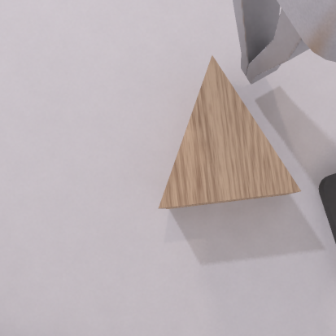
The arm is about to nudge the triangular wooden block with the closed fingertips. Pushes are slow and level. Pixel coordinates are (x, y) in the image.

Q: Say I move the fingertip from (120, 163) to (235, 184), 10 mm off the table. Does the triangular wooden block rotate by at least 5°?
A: Yes

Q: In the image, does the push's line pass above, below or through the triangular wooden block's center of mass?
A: Below it

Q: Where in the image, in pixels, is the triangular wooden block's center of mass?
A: (223, 155)
